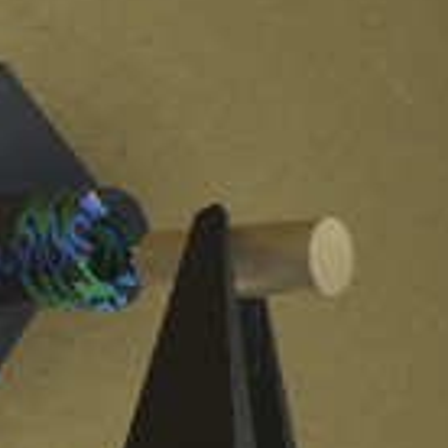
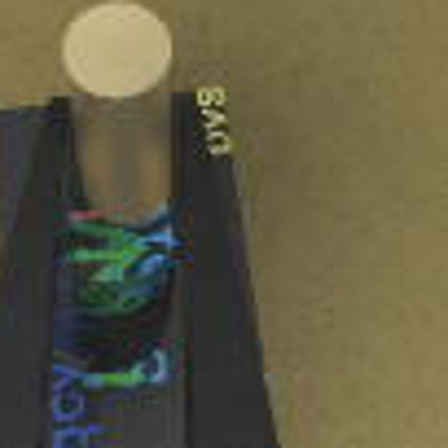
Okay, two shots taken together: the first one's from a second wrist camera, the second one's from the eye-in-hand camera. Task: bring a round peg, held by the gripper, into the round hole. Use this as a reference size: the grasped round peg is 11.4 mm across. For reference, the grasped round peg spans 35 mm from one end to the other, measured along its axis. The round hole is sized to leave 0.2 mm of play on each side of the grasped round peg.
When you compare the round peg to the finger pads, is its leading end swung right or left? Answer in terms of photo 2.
Right
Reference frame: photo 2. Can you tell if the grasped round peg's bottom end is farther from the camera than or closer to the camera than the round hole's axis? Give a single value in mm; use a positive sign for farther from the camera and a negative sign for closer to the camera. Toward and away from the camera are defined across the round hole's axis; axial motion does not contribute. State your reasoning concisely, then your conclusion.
Photo 2: leading end at (127, 182), round hole at (102, 208)
Photo 1: leading end at (158, 264), round hole at (110, 248)
Let g be the gap along the axis, d the offset away from photo 2's camera, and s the offset to the right in photo 2
s ≈ 3.2 mm
In photo 2 it looks 3.2 mm out along the axis: 0.38 g + 0.92 d - 0.02 s = 3.2
In photo 1 it looks 7.9 mm out along the axis: 0.72 g + 0.53 d + 0.46 s = 7.9
Solving: g = 9.1 mm, d = -0.2 mm
=> -0.2
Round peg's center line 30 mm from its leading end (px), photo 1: (304, 257)
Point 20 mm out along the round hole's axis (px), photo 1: (200, 247)
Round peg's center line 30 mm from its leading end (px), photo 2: (118, 71)
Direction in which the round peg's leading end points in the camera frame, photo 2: [0.05, 0.40, 0.91]
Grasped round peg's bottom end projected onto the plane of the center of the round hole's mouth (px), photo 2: (126, 210)
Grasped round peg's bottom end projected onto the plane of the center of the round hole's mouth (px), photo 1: (118, 263)
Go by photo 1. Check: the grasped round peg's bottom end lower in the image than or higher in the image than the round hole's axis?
Lower
